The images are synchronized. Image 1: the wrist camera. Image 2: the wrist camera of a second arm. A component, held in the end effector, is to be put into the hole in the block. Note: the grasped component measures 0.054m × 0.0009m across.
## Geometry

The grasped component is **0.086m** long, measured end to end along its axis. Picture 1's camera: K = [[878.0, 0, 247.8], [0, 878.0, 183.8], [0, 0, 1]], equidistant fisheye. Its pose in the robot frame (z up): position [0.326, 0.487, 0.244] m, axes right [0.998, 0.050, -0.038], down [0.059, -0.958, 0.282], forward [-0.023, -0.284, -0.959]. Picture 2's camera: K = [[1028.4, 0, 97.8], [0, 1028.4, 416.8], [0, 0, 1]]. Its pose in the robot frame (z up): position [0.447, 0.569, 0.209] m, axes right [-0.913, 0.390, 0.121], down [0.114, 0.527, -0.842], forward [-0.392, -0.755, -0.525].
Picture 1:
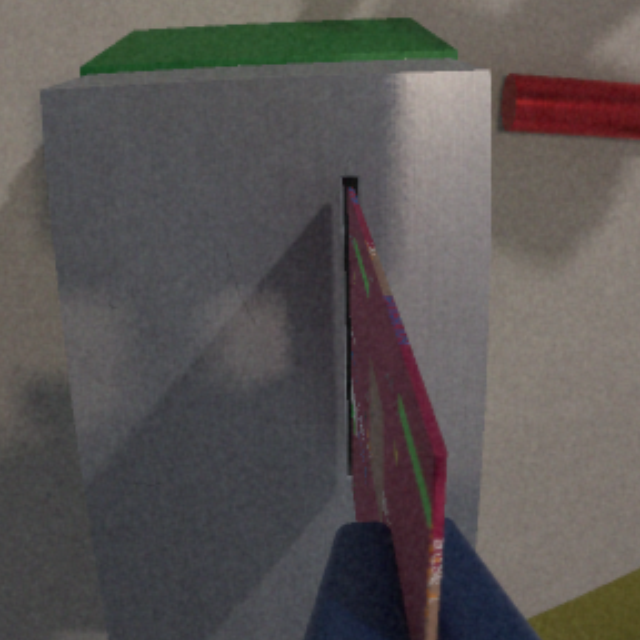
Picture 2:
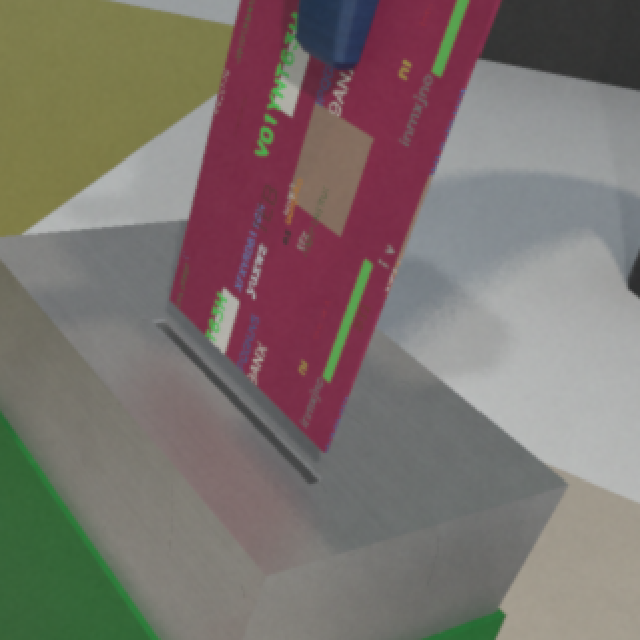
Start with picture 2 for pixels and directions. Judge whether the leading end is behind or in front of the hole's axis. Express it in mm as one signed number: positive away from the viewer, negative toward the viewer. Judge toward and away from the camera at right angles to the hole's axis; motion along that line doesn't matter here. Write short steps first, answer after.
Picture 2: leading end at (241, 370), hole at (230, 393)
Picture 1: leading end at (353, 347), hole at (353, 336)
Let g be the gap along the axis, d the offset away from picture 2's camera, and s the offset to the right in picture 2
s ≈ 0.7 mm
In picture 2 it looks 5.0 mm out along the axis: 0.84 g + 0.54 d = 5.0
In picture 1 it looks -0.3 mm across the axis (right is positive): -0.8 d - 0.6 s = -0.3
Solving: g = 6.0 mm, d = -0.2 mm
Answer: -0.2
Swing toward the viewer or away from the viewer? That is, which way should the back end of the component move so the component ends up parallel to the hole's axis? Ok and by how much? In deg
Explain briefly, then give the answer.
Leading end at (241, 370)
50 mm back along its center line: (314, 126)
If it were straight, that would be at (314, 126)
The difference has a component of 0.1 px away from the viewer
At about 1.94 px/mm, that's 0.1 / 1.94 = 0.1 mm
Its back end leans asin(0.1 / 50) = 0° that way
Answer: 0°
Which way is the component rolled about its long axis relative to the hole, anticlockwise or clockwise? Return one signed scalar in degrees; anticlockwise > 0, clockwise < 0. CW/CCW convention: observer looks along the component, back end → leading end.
0
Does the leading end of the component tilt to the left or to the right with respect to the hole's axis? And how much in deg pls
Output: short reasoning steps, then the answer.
Leading end at (241, 370)
50 mm back along its center line: (314, 126)
If it were straight, that would be at (314, 126)
The difference has a component of 0.2 px to the right
At about 6.0 px/mm, that's 0.2 / 6.0 = 0.0 mm
Its back end leans asin(0.0 / 50) = 0° that way
Answer: 0°
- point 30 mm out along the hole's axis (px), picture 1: (368, 413)
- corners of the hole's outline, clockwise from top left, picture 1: (342, 178), (357, 177), (361, 476), (348, 476)
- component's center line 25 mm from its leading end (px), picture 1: (365, 413)
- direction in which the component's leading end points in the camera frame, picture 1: [0.04, -0.19, 0.98]
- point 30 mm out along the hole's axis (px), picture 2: (269, 261)
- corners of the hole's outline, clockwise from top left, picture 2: (155, 321), (164, 319), (320, 479), (309, 482)
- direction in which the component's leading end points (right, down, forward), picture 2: [-0.16, 0.79, 0.59]
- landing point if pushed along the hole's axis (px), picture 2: (233, 394)
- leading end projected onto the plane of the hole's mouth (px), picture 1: (351, 334)
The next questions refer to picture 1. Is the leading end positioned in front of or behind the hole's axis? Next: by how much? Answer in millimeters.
0.6 mm in front
